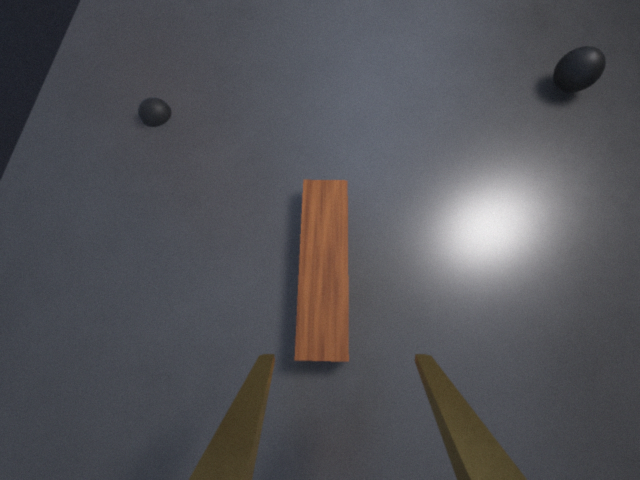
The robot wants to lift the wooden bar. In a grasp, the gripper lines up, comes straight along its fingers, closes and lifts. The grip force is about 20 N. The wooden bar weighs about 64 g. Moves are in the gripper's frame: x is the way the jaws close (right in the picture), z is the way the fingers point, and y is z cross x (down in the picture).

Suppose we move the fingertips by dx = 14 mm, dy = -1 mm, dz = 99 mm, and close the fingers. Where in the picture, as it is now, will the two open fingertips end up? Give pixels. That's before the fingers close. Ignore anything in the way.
[310, 269] and [398, 269]

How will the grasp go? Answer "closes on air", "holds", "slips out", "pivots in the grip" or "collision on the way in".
collision on the way in
